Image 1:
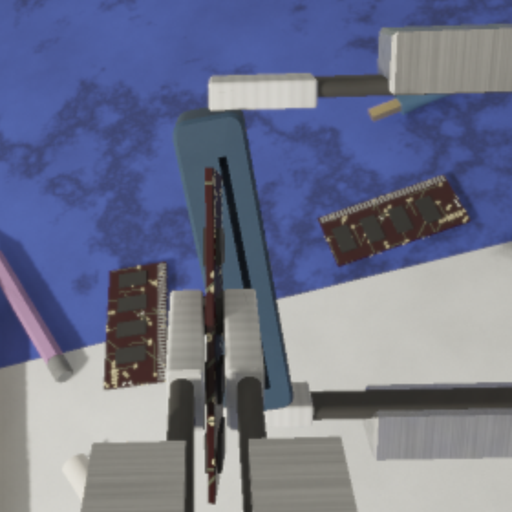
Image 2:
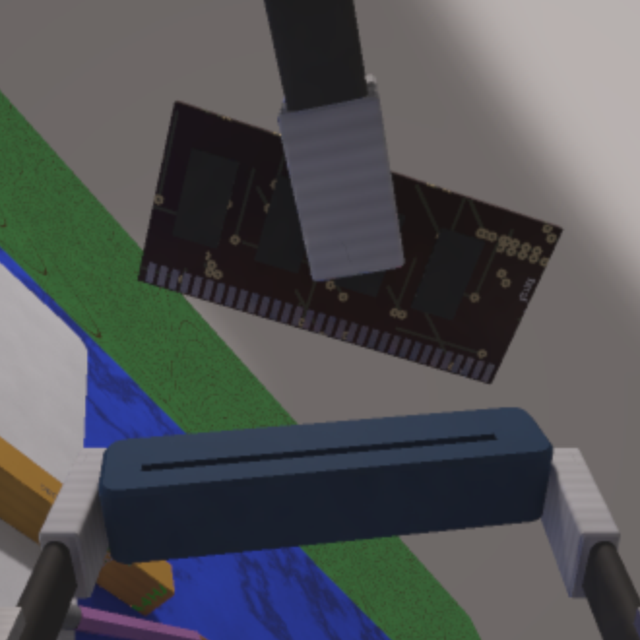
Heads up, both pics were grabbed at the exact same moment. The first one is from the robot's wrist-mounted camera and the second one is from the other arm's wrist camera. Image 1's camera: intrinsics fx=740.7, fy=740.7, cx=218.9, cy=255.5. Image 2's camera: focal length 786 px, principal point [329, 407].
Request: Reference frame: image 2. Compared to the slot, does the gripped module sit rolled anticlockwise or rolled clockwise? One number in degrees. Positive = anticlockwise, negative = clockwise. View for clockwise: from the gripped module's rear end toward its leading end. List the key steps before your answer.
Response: Across its leading end, its midline runs from [144, 281] to [484, 381]
Matched to the slot, that would run from [140, 293] to [477, 368]
So it's rolled about 10° clockwise
Answer: -10
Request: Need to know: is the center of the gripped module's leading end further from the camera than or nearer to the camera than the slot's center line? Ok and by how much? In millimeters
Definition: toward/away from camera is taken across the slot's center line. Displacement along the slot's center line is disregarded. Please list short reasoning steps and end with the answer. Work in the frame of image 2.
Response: Image 2: leading end at [319, 333], slot at [323, 452]
Image 1: leading end at [219, 317], slot at [245, 279]
Let g be the gap along the axis, d the offset away from image 2's camera, and s the offset to the right in image 2
s ≈ -0.6 mm
In image 2 it looks 21.1 mm out along the axis: 0.83 g + 0.56 d = 21.1
In image 1 it looks -6.7 mm across the axis (right is positive): -1.0 d + 0.03 s = -6.7
Solving: g = 20.9 mm, d = 6.7 mm
Answer: 6.7 mm further
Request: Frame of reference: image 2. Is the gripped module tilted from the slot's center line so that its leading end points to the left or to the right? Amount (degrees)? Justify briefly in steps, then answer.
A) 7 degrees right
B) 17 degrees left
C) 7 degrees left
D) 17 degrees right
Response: Leading end at [319, 333]
10 mm back along its center line: [336, 282]
If it were straight, that would be at [319, 280]
The difference has a component of 17.6 px to the right
At about 5.83 px/mm, that's 17.6 / 5.83 = 3.0 mm
Its rear end leans asin(3.0 / 10) = 17° that way, so its leading end points to the left
Answer: B
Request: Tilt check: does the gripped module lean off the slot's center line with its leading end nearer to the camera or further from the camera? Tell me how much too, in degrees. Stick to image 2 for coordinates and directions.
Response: 2 degrees nearer
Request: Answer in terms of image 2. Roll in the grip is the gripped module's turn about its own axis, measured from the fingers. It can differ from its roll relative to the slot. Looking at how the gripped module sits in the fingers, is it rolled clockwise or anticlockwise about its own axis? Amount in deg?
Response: 1 degree clockwise
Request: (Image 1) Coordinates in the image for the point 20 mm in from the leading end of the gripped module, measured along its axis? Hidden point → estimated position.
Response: [213, 329]
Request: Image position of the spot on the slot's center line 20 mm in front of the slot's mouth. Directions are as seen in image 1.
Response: [247, 311]
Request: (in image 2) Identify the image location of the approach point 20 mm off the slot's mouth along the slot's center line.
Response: [323, 355]
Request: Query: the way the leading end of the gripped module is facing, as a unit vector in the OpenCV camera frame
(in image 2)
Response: [-0.30, 0.84, 0.46]
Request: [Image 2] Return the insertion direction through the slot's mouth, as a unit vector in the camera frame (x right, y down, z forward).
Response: [0.00, 0.86, 0.52]
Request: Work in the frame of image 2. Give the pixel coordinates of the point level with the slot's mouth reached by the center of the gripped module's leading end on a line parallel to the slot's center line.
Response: [320, 432]
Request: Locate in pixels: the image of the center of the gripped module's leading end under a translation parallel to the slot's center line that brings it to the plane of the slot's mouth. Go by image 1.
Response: [220, 283]
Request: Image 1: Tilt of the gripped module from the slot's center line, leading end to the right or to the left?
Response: right
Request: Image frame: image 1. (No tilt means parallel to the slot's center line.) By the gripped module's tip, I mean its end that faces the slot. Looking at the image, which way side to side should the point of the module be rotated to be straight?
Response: Left
